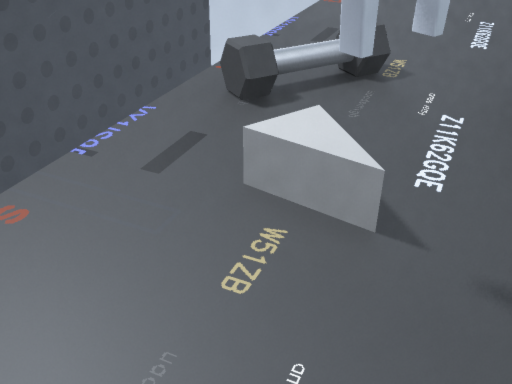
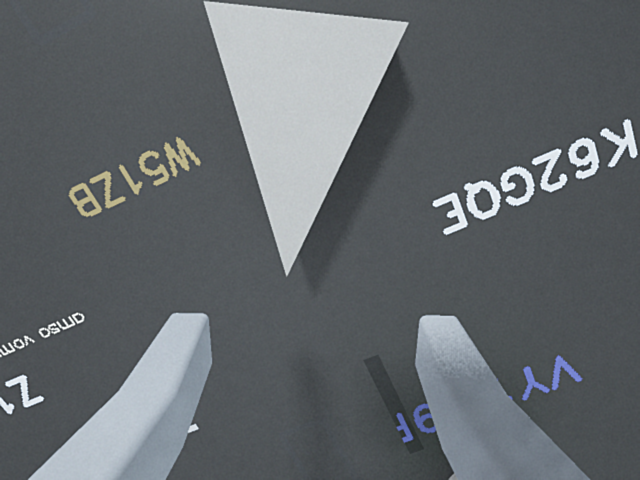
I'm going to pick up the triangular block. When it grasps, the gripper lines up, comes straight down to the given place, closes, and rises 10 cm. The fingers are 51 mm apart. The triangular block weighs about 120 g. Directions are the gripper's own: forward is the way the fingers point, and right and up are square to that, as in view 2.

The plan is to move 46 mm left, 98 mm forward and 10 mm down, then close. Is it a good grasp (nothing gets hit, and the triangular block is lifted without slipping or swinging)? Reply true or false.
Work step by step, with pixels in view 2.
Open fingertips: (153, 237) and (268, 238)
Their height above the table: 13 mm
Way in: a finger hits the triangular block at (285, 273).
Answer: false
